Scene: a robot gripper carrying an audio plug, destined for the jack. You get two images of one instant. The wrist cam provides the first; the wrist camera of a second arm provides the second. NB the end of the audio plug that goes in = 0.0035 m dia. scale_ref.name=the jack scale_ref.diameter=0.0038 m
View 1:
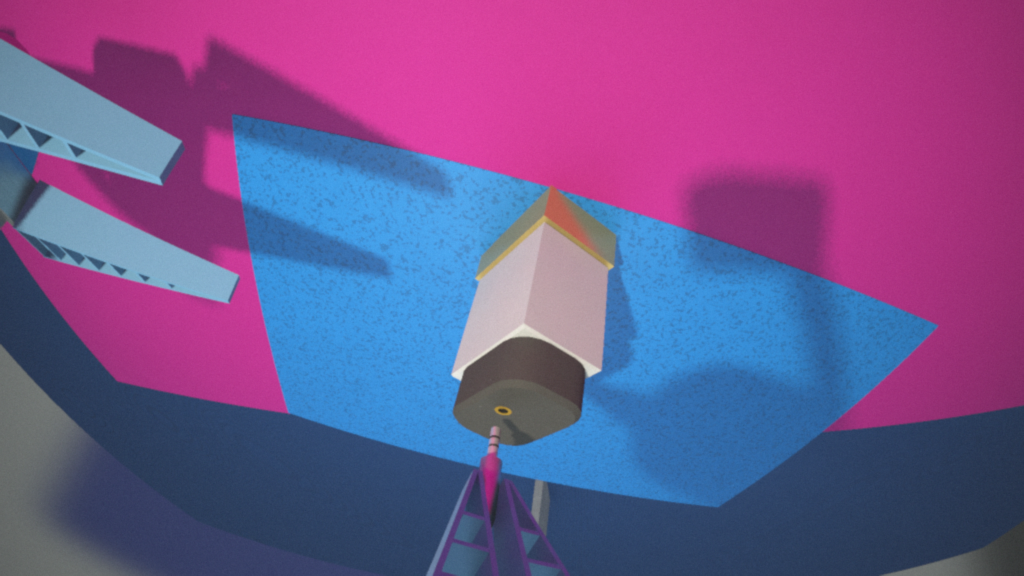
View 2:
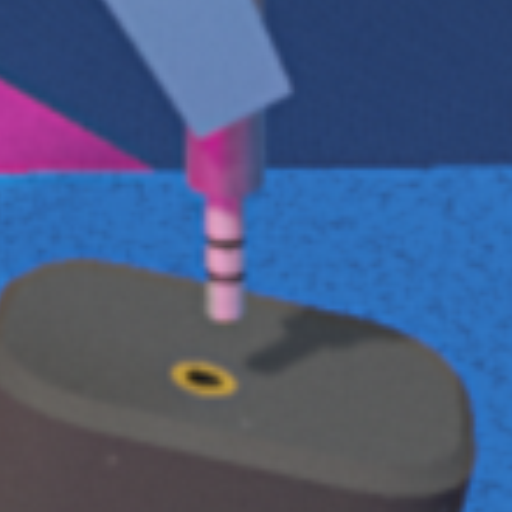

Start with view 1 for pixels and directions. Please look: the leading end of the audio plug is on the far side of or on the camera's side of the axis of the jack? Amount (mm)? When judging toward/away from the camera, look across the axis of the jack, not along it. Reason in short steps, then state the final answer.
View 1: leading end at [496, 428], jack at [503, 410]
View 2: leading end at [226, 316], jack at [203, 379]
Let g be the gap along the axis, d the offset away from view 1's camera, and s the offset to the right in view 1
s ≈ -1.0 mm
In view 1 it looks 6.5 mm out along the axis: 0.88 g + 0.47 d = 6.5
In view 2 it looks 0.8 mm across the axis (right is positive): 0.85 d - 0.52 s = 0.8
Solving: g = 7.2 mm, d = 0.3 mm
=> Far side, 0.3 mm

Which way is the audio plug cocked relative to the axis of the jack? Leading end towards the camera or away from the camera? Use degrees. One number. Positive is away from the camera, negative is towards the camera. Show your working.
Leading end at [496, 428]
20 mm back along its center line: [489, 476]
If it were straight, that would be at [484, 480]
The difference has a component of 3.8 px towards the camera
At about 1.01 px/mm, that's 3.8 / 1.01 = 3.8 mm
Its rear end leans asin(3.8 / 20) = 11° that way, so its leading end points away from the camera
=> 11

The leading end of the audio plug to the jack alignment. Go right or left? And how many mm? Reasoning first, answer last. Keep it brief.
Leading end at [496, 428], jack at [503, 410]
Gap along the axis ≈ 7.2 mm
Pushed straight in, it lands at [500, 410]
Its miss has a component of 3.0 px left
Scale that way ≈ 2.83 px/mm
Offset = 3.0 / 2.83 = 1.1 mm
=> Right, 1.1 mm

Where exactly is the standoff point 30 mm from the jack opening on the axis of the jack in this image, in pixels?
[486, 489]

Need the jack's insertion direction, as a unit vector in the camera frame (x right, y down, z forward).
[0.17, -0.72, 0.67]

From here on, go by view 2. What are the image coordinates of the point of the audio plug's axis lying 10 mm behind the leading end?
[225, 219]

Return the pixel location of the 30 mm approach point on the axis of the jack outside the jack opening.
[265, 89]

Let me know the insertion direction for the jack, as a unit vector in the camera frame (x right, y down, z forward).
[-0.16, 0.95, 0.28]

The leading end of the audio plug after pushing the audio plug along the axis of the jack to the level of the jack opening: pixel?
[211, 384]
